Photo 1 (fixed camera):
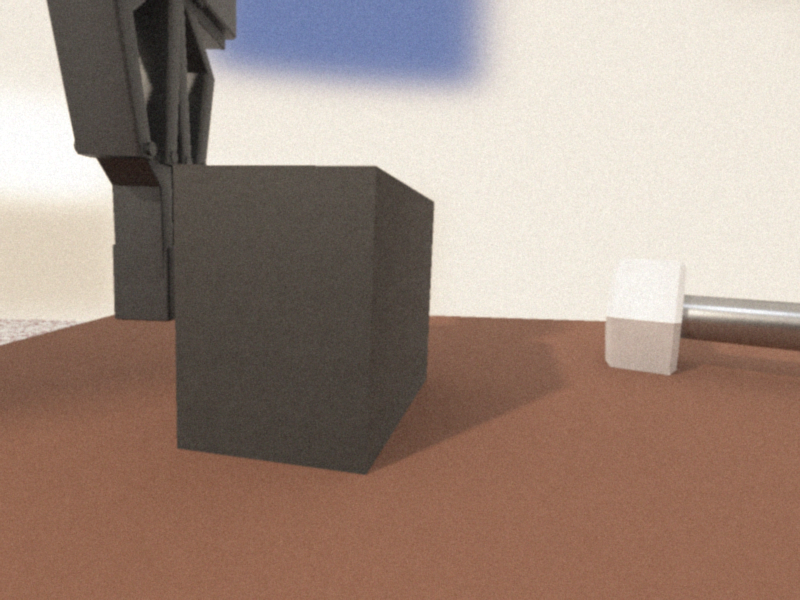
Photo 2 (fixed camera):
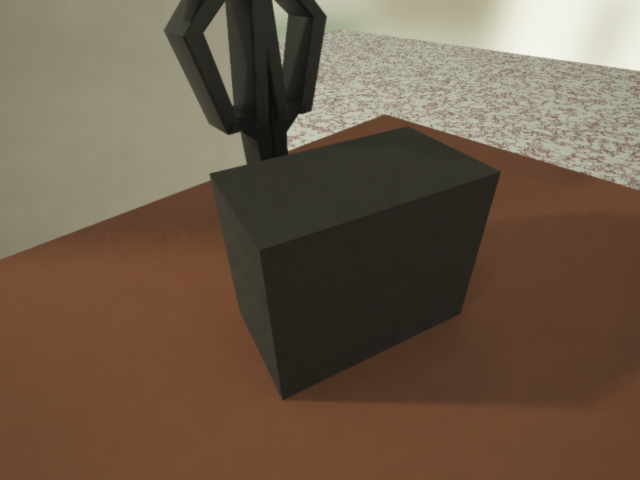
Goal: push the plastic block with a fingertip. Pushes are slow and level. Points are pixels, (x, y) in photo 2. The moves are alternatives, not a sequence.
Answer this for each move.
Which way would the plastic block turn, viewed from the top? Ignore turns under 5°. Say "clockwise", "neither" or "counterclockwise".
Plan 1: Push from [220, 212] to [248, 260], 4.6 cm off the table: counterclockwise
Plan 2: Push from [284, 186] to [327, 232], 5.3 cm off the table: counterclockwise
